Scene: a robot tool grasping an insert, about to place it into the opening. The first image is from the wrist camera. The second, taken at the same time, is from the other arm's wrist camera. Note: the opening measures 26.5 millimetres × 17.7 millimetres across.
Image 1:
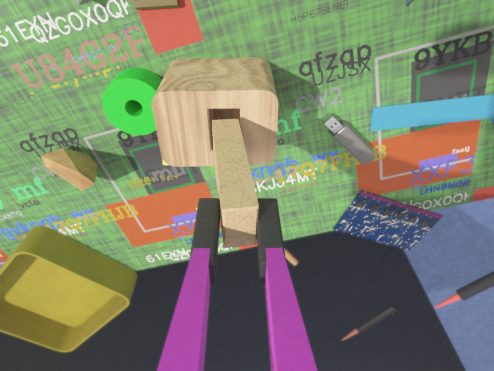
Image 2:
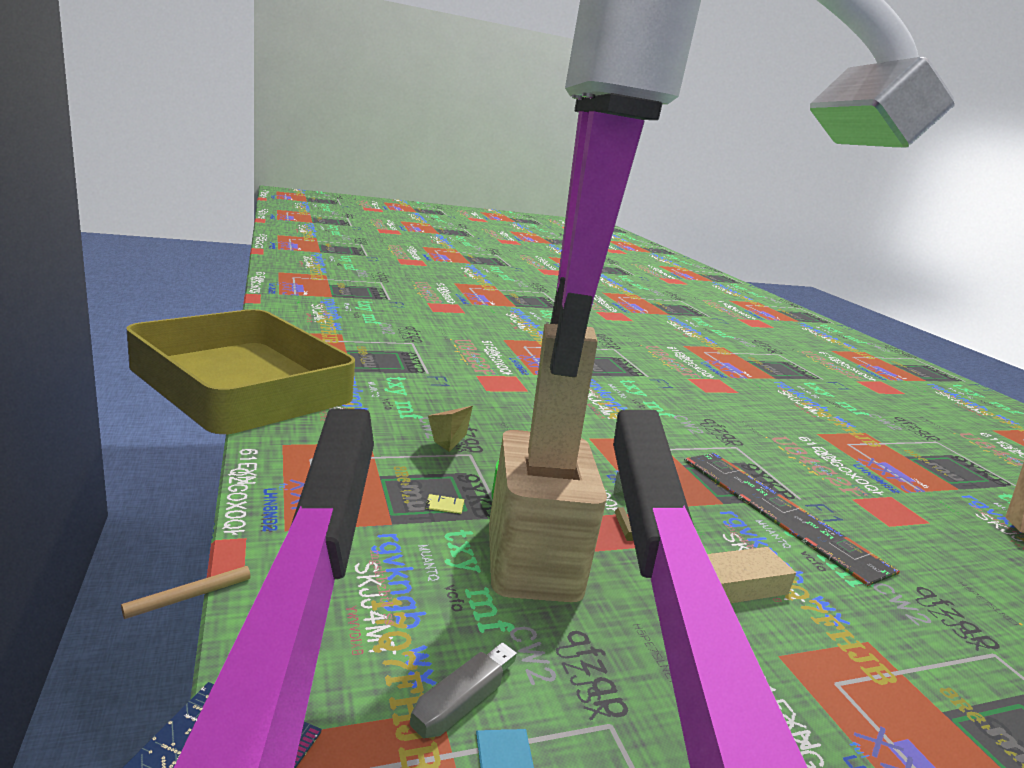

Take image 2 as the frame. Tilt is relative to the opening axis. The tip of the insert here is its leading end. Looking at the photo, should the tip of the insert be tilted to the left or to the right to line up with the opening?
To the left.
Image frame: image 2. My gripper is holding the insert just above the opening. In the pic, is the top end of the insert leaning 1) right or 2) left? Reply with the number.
2
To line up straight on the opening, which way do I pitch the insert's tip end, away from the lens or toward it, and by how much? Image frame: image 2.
Toward the lens, 7°
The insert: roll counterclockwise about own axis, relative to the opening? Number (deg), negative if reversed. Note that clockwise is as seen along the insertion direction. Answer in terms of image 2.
-2
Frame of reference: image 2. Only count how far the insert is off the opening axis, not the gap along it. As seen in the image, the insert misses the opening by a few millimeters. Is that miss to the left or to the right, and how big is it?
To the left, 1.4 mm
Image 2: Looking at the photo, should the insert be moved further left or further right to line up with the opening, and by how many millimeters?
Further right, 1.4 mm
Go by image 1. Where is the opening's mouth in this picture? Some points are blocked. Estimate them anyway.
(225, 130)
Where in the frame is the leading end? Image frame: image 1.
(225, 136)
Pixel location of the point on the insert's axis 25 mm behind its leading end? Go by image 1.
(229, 162)
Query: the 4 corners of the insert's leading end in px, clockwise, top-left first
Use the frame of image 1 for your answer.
(213, 120), (236, 119), (236, 151), (214, 152)
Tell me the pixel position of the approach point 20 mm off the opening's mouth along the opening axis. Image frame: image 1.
(224, 148)
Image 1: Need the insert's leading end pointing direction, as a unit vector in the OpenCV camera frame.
[-0.14, -0.64, 0.76]
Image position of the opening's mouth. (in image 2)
(552, 468)
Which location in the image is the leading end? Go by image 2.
(551, 460)
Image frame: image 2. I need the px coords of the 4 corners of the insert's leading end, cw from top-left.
(529, 451), (571, 454), (573, 469), (530, 466)
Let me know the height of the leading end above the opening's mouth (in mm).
4.2
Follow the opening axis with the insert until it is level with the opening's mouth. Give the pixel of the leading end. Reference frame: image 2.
(549, 467)
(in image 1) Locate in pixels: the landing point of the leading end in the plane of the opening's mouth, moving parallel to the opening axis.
(225, 133)
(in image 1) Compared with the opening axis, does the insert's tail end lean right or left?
right
